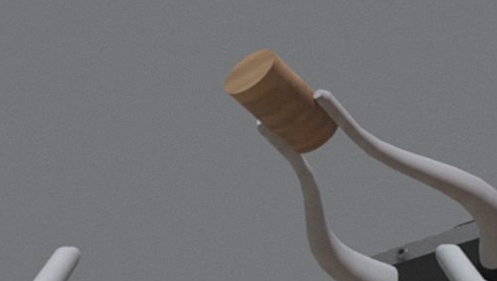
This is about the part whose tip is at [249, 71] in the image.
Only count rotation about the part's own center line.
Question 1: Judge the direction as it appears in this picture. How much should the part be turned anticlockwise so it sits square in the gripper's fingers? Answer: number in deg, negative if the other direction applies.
-7

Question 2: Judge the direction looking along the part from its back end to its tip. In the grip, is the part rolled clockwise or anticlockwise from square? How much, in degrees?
clockwise, 7 degrees

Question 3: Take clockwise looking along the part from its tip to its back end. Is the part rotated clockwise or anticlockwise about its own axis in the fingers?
anticlockwise
